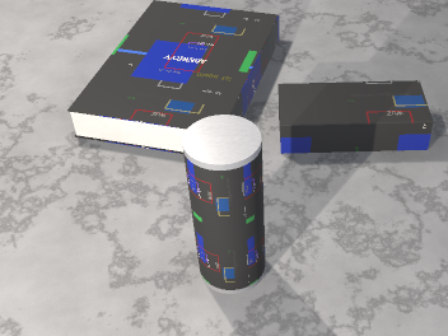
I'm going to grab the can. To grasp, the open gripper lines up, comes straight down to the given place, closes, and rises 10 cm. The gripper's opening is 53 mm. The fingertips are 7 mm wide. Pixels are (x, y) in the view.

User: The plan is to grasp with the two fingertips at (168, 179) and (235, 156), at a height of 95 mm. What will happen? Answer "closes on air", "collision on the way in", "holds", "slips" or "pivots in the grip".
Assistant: collision on the way in
